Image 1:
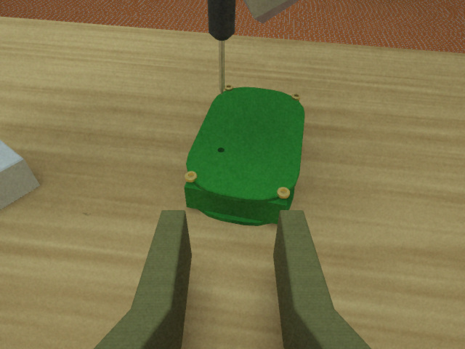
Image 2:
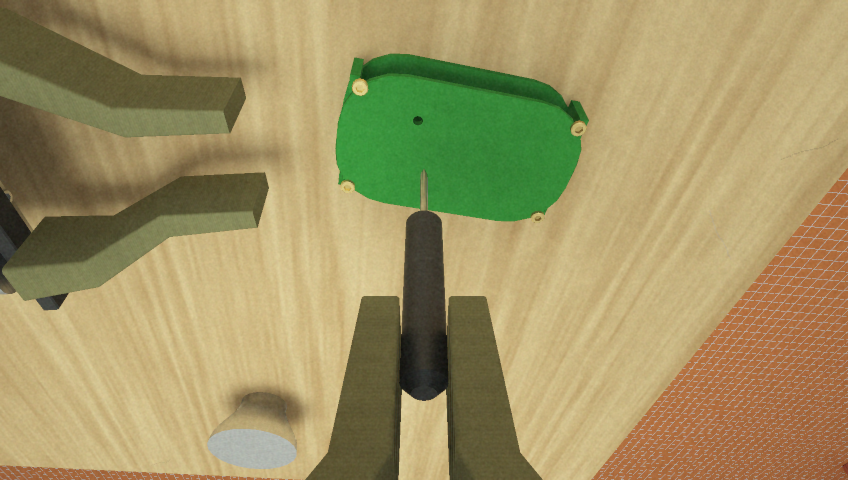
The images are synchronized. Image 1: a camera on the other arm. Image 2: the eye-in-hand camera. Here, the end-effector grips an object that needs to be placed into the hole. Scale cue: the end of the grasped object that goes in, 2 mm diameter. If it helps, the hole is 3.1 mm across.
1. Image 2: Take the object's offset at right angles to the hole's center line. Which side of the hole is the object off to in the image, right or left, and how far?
Right, 1.8 mm
